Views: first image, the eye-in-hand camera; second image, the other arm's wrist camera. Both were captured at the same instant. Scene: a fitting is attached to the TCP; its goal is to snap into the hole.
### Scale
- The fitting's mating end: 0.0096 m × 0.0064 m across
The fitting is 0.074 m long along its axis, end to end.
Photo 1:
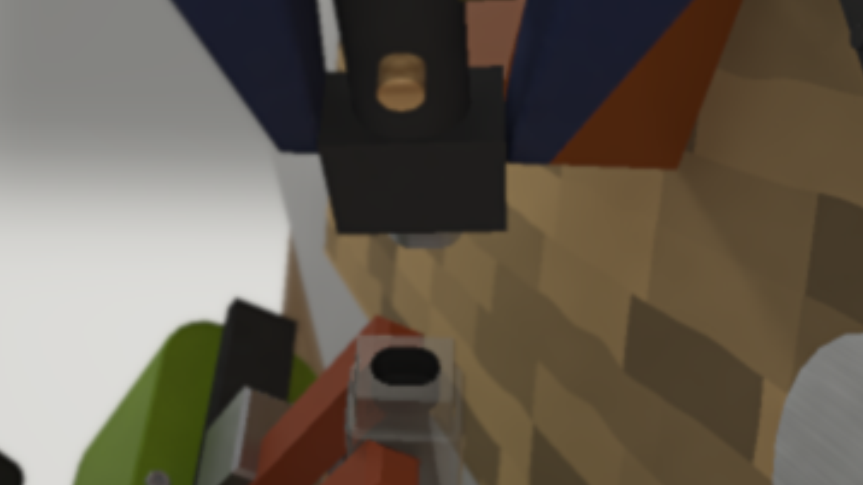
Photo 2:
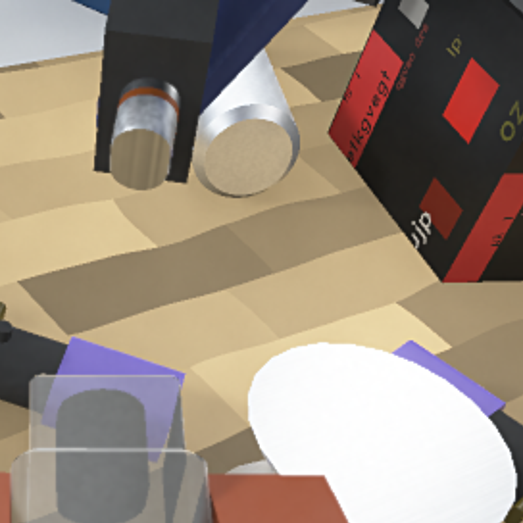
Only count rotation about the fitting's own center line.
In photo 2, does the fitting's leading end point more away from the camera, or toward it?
Toward
